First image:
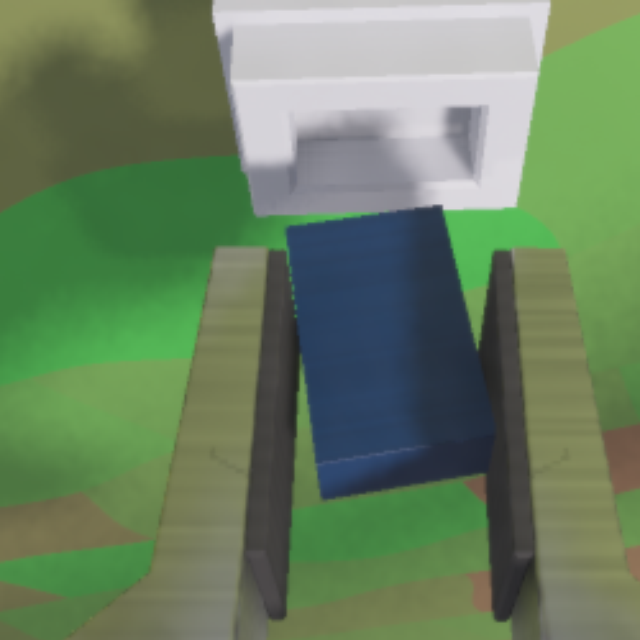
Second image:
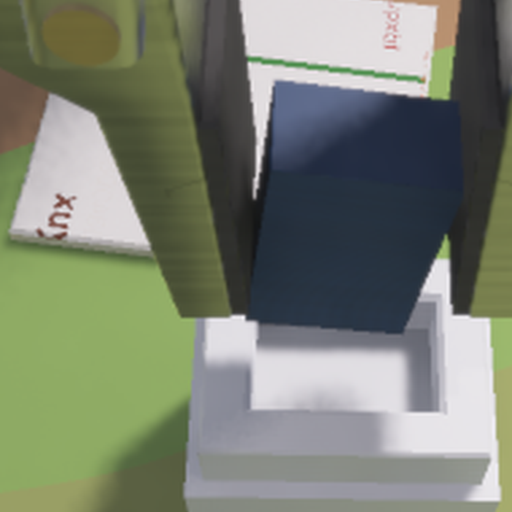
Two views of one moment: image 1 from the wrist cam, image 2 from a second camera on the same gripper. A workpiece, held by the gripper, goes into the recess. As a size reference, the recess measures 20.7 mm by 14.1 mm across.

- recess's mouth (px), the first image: (385, 152)
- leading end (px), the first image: (364, 239)
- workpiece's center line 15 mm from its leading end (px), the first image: (388, 371)
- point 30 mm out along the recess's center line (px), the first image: (397, 408)
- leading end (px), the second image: (324, 288)
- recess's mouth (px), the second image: (345, 351)
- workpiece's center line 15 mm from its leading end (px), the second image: (349, 202)
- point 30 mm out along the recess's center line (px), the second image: (358, 187)
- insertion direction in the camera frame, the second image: [-0.04, 0.41, 0.91]
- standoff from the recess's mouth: 11.8 mm
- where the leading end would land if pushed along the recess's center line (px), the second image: (322, 344)
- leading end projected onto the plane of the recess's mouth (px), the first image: (361, 148)
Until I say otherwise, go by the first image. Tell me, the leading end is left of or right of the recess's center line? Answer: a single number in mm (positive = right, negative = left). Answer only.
-2.6
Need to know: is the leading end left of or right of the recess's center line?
left
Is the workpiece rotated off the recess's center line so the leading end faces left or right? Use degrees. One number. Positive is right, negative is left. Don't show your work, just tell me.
-7
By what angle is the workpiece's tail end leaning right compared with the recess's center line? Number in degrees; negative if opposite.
7
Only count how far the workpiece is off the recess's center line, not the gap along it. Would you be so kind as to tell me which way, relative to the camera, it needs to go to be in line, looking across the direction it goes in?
Away from the camera
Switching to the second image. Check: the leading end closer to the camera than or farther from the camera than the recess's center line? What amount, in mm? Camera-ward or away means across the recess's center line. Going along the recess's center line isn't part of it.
0.7 mm farther
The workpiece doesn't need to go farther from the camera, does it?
No, it doesn't.
